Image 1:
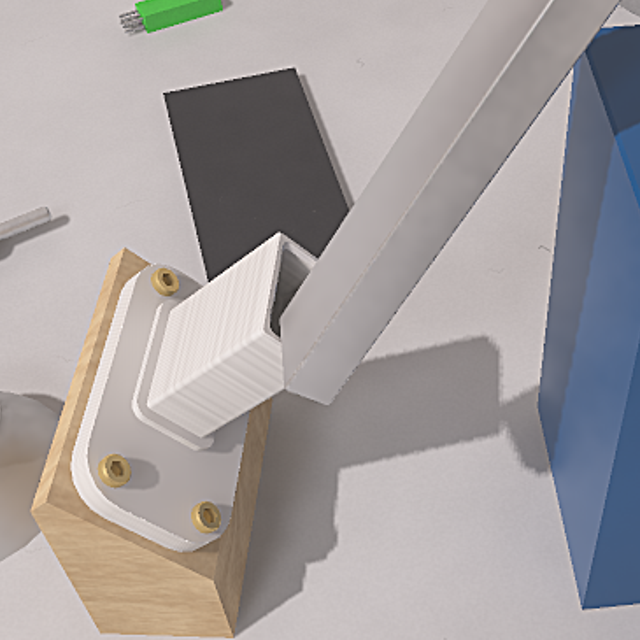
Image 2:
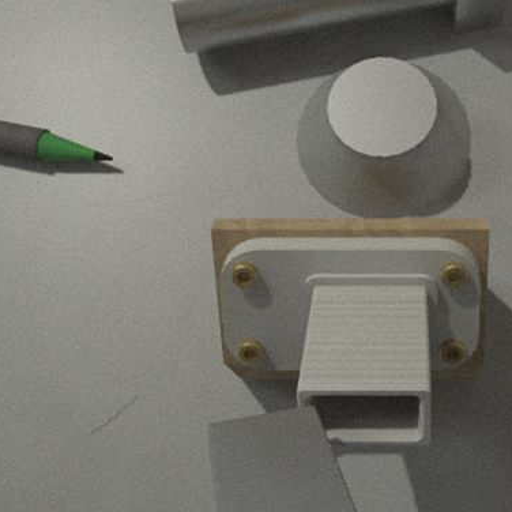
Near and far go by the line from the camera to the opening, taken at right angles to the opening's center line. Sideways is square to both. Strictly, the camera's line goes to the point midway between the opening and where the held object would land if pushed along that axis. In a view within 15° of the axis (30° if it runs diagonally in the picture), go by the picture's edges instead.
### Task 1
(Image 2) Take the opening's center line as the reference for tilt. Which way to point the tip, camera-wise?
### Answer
Toward the camera.
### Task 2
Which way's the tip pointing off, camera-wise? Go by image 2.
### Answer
Away from the camera.
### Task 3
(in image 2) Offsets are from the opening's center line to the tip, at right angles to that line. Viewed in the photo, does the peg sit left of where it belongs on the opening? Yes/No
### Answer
Yes
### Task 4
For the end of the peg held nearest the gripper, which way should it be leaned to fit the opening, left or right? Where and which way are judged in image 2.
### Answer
left
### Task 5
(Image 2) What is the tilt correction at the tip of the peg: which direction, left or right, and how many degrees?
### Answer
Right, 14°
